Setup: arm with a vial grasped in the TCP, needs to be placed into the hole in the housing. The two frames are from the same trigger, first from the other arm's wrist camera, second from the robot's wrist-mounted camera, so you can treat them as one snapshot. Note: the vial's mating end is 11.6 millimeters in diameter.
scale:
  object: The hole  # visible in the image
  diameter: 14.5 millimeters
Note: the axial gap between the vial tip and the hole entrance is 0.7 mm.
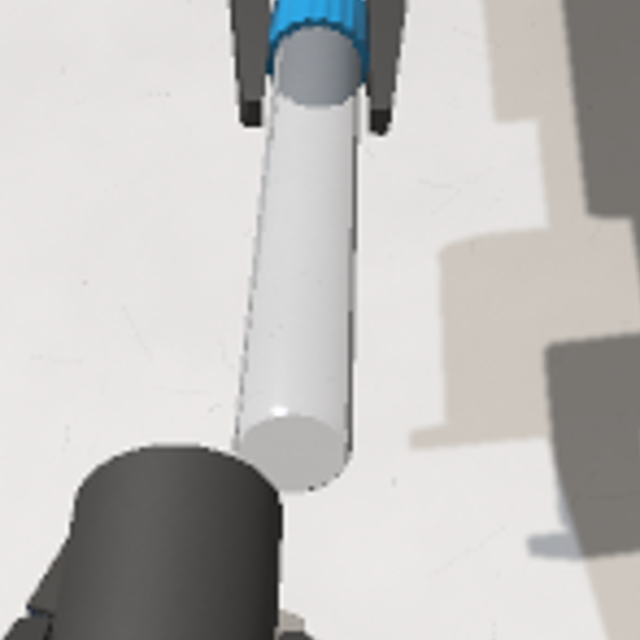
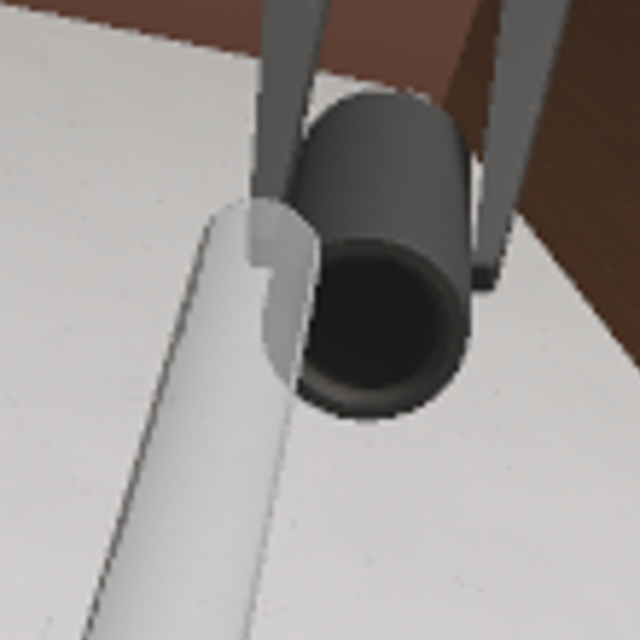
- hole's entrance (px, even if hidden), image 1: [179, 509]
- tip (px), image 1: [292, 454]
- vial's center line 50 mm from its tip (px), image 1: [311, 161]
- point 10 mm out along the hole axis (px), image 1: [188, 430]
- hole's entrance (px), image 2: [365, 329]
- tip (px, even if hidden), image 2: [261, 246]
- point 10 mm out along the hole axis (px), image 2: [359, 378]
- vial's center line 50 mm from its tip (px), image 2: [179, 584]
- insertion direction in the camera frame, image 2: [-0.02, -0.31, 0.95]
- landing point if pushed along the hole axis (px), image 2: [262, 244]
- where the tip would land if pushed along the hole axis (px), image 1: [292, 460]
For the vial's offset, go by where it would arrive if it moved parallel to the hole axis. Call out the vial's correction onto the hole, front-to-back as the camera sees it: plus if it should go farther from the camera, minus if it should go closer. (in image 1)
+8.4 mm
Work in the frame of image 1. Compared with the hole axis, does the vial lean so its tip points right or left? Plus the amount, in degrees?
left, 1°
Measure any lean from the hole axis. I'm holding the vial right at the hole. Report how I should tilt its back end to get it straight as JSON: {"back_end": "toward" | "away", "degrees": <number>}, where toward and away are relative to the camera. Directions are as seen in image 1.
{"back_end": "toward", "degrees": 6}
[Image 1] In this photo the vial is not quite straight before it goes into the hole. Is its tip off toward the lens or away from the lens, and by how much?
Toward the lens, 6°
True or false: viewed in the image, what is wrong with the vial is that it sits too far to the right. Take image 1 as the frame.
True
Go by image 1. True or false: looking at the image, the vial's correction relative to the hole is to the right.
False
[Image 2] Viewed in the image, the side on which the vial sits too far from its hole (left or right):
Left
